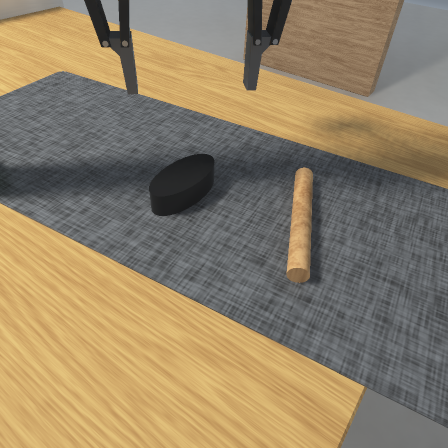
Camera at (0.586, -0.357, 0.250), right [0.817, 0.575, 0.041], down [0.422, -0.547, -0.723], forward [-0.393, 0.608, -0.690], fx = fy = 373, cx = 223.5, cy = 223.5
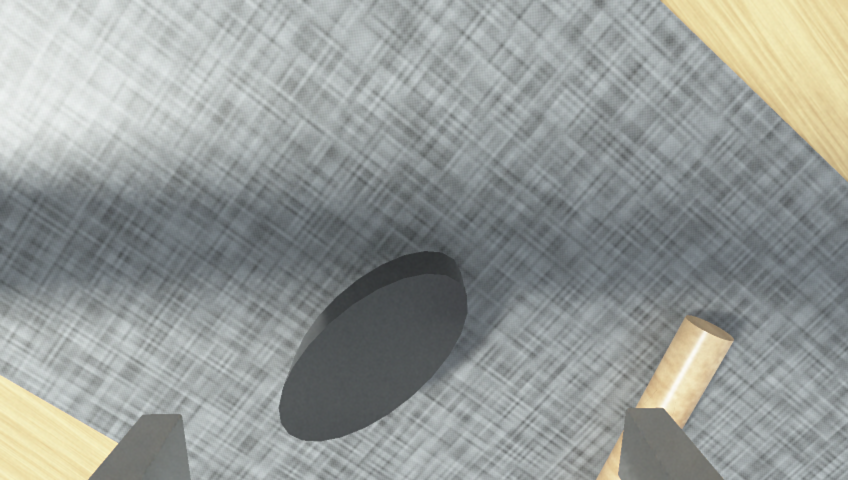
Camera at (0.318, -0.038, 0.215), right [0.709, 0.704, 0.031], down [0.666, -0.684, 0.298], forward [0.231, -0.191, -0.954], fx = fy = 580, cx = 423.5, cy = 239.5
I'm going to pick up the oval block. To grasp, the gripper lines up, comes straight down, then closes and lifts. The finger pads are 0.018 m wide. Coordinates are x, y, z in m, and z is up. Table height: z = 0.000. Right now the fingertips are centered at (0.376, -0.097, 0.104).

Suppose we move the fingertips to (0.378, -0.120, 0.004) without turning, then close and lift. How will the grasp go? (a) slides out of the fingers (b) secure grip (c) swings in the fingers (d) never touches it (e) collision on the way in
b

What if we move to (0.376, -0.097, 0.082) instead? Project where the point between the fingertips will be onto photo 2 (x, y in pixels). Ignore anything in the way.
(406, 393)

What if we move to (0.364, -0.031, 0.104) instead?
(597, 207)
